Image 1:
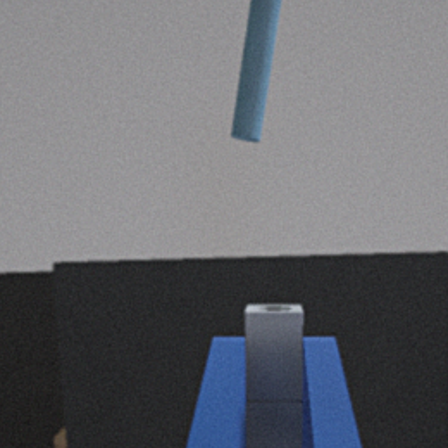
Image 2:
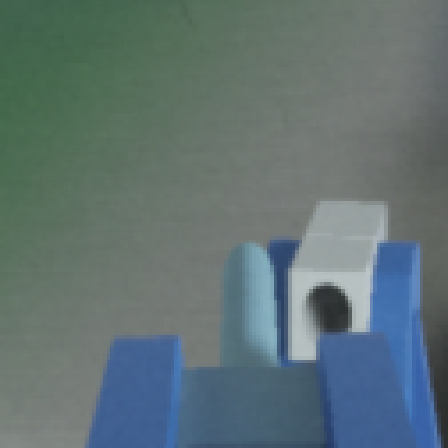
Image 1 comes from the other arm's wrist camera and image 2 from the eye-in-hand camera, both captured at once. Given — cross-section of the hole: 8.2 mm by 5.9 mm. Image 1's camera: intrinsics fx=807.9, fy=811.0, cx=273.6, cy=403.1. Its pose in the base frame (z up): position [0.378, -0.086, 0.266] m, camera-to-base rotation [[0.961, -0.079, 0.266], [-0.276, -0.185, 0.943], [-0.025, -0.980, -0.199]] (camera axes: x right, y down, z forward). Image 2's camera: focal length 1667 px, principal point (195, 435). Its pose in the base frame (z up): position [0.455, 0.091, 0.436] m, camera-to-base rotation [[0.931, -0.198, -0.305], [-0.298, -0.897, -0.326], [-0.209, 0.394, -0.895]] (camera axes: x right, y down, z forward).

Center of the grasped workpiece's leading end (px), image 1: (245, 138)
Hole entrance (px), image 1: (274, 308)
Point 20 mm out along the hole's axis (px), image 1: (274, 176)
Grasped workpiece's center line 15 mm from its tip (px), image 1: (259, 43)
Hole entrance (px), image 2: (327, 316)
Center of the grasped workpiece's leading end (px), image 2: (247, 278)
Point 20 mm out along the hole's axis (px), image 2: (305, 380)
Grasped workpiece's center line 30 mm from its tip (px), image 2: (249, 392)
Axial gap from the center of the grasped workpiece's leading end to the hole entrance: 26.9 mm
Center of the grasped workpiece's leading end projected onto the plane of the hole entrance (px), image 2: (285, 203)
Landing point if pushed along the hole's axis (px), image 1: (246, 301)
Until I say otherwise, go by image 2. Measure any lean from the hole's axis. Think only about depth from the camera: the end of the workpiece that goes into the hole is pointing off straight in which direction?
Away from the camera
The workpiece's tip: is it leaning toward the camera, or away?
away
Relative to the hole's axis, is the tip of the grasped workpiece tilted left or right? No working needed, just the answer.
Left
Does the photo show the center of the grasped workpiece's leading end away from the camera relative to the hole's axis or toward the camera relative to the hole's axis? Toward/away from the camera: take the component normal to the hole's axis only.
Toward
